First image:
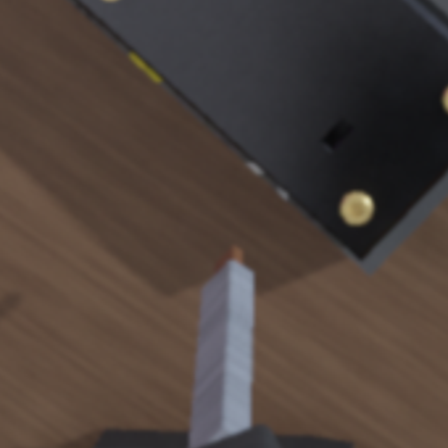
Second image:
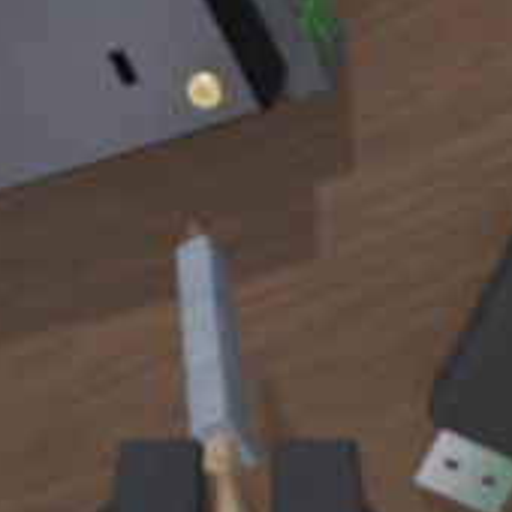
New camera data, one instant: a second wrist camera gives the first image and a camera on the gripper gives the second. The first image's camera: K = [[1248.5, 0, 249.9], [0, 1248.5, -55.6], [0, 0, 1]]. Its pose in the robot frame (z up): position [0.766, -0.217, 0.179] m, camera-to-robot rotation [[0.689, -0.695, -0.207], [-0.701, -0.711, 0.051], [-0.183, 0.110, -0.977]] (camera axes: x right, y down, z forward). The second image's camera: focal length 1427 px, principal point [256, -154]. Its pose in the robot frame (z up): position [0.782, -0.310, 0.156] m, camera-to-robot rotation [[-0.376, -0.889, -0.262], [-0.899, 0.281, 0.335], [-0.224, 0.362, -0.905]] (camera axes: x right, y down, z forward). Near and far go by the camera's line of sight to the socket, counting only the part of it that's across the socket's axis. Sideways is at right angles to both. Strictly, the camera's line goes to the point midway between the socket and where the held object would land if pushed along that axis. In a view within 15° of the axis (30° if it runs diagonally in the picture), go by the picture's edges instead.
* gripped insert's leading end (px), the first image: [229, 256]
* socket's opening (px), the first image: [336, 134]
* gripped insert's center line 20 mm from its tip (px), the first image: [223, 363]
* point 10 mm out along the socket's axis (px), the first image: [327, 155]
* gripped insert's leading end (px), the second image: [200, 233]
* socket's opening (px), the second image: [123, 67]
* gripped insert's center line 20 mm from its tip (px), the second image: [212, 349]
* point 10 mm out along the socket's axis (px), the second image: [94, 114]
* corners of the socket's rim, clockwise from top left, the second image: [106, 54], [122, 49], [139, 81], [124, 86]
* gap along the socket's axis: 3.1 mm
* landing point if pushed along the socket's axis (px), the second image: [207, 217]
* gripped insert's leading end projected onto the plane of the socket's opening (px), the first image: [233, 248]
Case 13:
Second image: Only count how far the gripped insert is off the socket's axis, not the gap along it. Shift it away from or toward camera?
Toward
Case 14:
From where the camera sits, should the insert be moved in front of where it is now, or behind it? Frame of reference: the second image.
in front
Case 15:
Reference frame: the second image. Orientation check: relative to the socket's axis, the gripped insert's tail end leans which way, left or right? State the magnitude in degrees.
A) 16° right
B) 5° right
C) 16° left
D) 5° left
A
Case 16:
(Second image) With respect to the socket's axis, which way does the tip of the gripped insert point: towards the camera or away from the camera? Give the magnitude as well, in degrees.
10° away
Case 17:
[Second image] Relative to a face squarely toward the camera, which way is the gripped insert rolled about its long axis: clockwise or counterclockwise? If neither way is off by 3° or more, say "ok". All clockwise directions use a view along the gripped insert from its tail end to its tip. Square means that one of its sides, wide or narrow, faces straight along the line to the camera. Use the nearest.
counterclockwise
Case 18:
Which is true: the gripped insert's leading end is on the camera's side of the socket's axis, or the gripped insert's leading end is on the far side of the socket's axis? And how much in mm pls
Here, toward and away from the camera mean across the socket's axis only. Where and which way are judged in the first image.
20.5 mm to the far side
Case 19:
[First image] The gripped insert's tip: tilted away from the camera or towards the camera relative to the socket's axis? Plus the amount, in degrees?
11° towards
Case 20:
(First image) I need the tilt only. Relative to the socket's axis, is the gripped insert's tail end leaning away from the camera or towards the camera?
away
